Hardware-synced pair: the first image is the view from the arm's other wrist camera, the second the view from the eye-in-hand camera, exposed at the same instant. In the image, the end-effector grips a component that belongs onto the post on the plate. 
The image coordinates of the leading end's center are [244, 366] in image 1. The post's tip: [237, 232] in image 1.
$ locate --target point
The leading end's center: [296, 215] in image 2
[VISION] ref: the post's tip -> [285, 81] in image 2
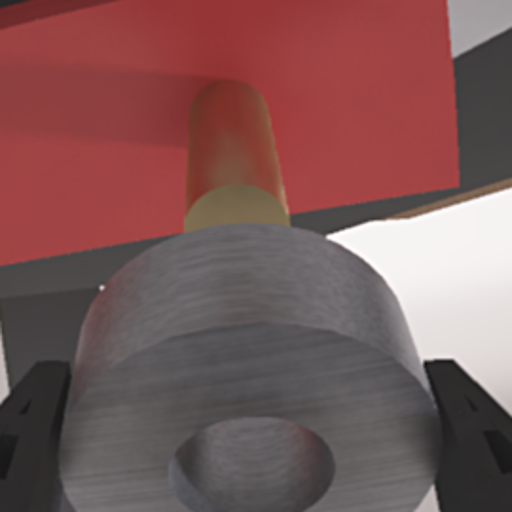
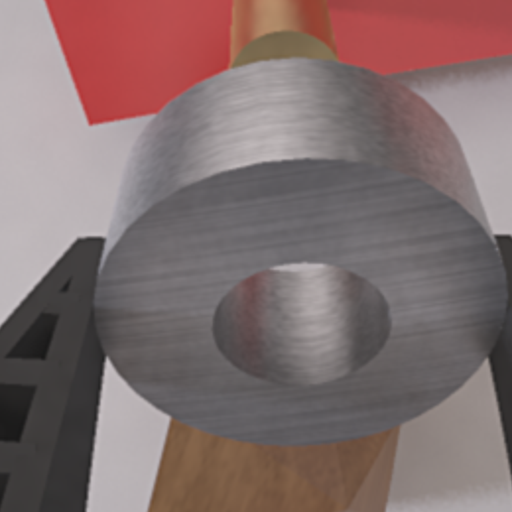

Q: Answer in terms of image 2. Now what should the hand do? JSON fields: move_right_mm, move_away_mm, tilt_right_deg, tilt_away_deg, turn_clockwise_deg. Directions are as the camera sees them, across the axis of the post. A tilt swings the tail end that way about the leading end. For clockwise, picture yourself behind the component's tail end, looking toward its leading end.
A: {"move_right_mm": -0.1, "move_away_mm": 0.2, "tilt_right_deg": 0, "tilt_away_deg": 0, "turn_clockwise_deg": 0}
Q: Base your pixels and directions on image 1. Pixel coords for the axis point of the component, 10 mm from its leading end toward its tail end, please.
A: [248, 423]
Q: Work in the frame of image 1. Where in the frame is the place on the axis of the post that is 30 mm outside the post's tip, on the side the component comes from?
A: [245, 354]
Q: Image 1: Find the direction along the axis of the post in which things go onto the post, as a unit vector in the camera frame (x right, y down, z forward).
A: [0.02, -0.57, 0.82]
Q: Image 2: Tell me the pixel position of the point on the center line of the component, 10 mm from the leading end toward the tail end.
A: [299, 274]
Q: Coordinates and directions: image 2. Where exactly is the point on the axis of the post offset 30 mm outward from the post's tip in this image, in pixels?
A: [294, 206]
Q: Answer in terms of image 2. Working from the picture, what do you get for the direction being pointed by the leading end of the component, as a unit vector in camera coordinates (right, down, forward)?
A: [0.02, -0.57, 0.82]
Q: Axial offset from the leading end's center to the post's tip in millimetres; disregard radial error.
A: 32.0 mm
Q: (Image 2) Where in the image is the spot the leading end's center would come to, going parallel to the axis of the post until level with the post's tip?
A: [286, 80]
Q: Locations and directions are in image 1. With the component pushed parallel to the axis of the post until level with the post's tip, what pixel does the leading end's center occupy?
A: [236, 233]
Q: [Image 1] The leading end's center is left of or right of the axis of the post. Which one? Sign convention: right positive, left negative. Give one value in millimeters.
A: -0.1
